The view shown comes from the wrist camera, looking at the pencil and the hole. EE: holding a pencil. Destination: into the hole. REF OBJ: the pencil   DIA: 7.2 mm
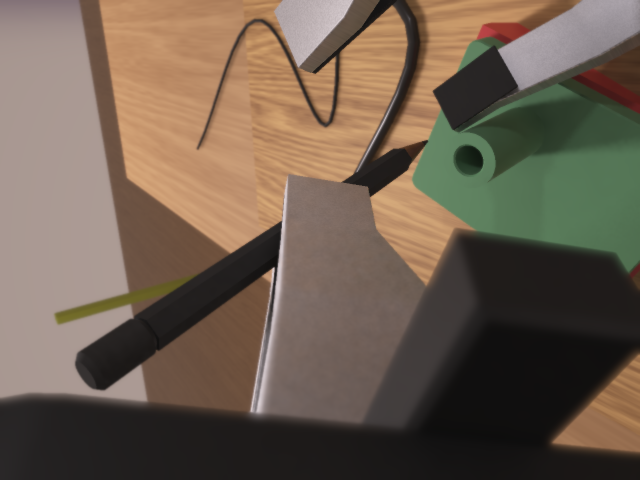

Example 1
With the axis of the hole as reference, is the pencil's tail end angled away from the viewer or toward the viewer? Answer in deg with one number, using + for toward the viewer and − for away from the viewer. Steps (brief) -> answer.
If it were straight, the pencil would be seen about 36° from end-on
It's seen about 32° from end-on
Its tail end leans 36 - 32 = 4° toward the viewer, so its leading end points away from the viewer
Answer: 4
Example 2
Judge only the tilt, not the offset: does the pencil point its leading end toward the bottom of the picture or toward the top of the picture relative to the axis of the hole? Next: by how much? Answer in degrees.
Up, 6°
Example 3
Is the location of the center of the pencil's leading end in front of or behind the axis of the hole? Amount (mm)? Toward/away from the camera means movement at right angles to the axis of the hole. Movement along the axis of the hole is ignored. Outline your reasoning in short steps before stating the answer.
Leading end at (427, 141), hole at (468, 160)
Gap along the axis ≈ 37.8 mm
Pushed straight in, it lands at (487, 113)
Its miss has a component of 38.3 px toward the viewer
Scale that way ≈ 2.56 px/mm
Offset = 38.3 / 2.56 = 15.0 mm
Answer: In front, 15.0 mm
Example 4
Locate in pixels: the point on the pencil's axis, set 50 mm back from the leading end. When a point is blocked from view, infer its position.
(329, 208)
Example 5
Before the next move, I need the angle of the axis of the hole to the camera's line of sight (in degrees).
33°
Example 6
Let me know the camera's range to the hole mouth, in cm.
20.3 cm
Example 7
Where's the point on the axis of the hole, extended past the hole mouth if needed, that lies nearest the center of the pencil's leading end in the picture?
(409, 193)
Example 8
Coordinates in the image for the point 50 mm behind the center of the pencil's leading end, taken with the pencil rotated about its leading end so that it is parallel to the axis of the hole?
(311, 194)
